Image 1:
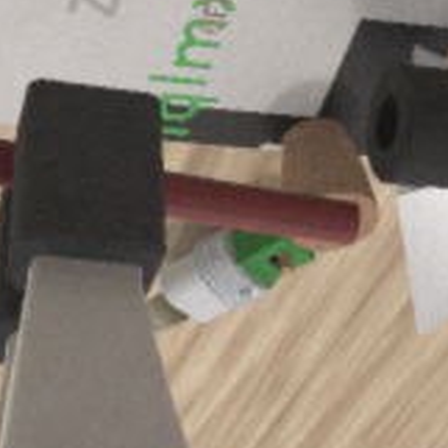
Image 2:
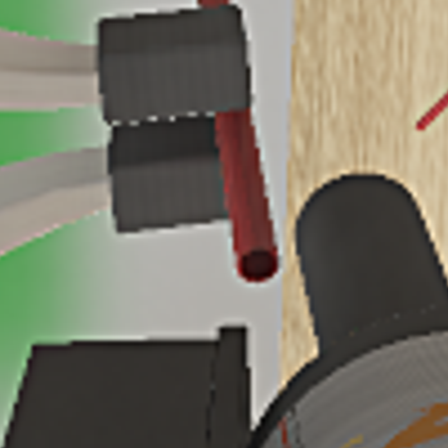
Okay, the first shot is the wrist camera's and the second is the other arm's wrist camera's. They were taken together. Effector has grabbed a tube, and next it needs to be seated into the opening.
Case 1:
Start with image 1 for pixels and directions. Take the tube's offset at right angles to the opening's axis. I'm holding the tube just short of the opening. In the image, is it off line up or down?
down
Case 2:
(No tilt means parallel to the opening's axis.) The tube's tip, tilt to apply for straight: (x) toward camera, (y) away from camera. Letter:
x
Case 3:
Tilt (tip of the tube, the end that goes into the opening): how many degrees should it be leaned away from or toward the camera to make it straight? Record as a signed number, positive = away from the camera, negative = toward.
-5°
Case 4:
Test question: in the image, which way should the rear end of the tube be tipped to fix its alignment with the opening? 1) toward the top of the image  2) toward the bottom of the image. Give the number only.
2
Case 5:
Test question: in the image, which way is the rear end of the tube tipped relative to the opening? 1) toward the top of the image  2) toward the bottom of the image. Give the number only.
1
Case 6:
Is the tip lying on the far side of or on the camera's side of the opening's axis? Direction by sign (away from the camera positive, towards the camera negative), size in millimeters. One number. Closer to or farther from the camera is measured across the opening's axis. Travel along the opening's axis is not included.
-2
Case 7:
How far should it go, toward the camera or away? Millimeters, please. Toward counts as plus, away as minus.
-2 mm
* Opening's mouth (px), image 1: [387, 122]
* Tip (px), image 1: [350, 223]
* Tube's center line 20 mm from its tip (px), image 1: [160, 192]
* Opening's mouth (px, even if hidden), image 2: [357, 229]
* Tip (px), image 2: [258, 265]
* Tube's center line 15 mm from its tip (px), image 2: [243, 177]
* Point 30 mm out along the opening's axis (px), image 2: [316, 95]
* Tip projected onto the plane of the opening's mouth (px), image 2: [261, 285]
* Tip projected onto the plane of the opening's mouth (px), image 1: [384, 226]
